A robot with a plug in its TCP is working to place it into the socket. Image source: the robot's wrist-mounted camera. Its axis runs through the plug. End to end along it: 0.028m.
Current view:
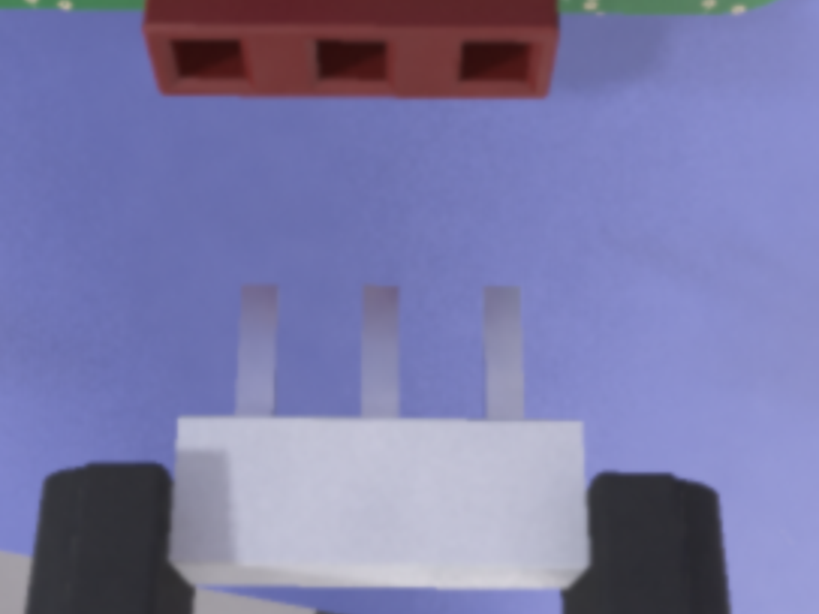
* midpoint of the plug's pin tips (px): [380, 291]
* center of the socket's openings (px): [351, 66]
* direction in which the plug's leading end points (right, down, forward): [0.01, -0.93, 0.36]
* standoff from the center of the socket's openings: 6.8 mm
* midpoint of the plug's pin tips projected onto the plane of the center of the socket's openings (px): [381, 232]
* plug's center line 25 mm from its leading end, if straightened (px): [376, 535]
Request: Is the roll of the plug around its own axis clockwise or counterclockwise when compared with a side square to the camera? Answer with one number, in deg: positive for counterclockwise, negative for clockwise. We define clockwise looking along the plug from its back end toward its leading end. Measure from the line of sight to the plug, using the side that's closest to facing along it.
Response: 0
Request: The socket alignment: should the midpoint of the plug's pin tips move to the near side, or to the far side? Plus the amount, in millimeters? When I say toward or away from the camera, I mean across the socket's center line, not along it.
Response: near side, 28.4 mm
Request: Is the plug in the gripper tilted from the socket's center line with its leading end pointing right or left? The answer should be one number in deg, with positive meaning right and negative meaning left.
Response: -1
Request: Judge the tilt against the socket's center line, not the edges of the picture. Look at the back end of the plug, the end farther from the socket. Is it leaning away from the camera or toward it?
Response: Away
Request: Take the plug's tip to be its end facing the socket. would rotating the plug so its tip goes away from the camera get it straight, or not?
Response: yes
